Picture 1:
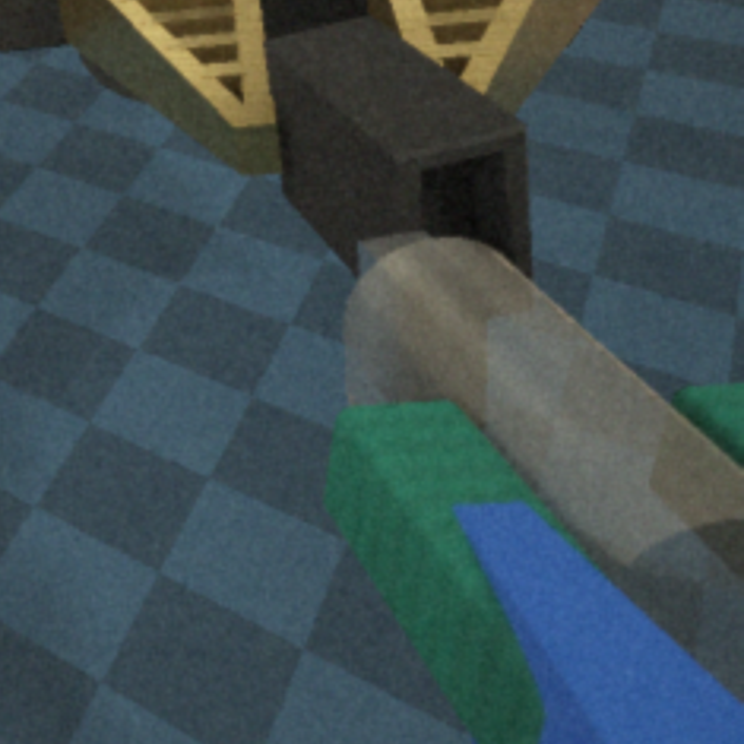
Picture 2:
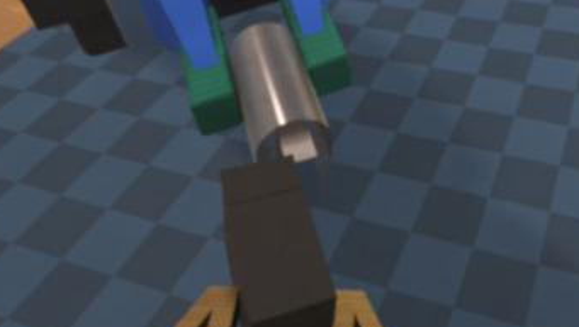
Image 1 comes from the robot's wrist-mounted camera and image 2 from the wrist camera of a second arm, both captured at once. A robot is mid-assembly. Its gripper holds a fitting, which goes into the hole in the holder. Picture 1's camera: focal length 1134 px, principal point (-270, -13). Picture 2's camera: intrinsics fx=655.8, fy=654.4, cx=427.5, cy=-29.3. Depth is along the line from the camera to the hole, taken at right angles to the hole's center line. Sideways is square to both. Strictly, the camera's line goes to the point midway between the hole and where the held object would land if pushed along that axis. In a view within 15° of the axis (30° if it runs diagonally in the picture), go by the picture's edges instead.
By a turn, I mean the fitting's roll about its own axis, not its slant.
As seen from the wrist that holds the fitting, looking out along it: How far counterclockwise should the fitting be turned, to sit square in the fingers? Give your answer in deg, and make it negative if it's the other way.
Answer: -8

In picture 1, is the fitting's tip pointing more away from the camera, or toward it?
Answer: Away

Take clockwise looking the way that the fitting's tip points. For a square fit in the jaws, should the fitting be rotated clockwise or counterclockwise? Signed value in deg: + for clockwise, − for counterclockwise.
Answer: +8

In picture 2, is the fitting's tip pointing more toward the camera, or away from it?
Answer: Toward

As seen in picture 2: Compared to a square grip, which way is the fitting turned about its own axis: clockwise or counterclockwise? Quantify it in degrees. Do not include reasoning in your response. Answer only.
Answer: Clockwise, 8°
